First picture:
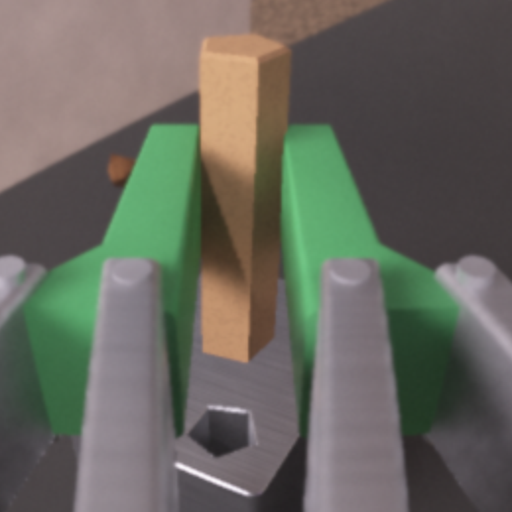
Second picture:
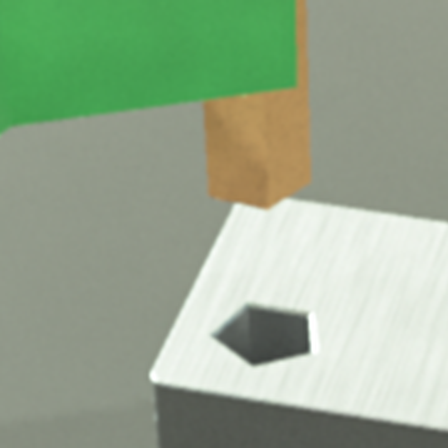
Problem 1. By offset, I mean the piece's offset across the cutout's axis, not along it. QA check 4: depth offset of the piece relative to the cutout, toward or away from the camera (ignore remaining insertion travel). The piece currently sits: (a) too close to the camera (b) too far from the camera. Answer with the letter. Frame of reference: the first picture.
a

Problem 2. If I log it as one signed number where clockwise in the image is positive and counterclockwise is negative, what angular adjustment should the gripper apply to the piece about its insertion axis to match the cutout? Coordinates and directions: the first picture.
27°

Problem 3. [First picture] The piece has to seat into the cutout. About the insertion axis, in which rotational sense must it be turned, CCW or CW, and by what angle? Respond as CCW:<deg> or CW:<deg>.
CW:27

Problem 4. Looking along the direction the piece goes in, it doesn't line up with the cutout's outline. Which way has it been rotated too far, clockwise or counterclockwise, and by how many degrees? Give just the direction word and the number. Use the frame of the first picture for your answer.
counterclockwise 27

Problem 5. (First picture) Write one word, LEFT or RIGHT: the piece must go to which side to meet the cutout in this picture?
LEFT
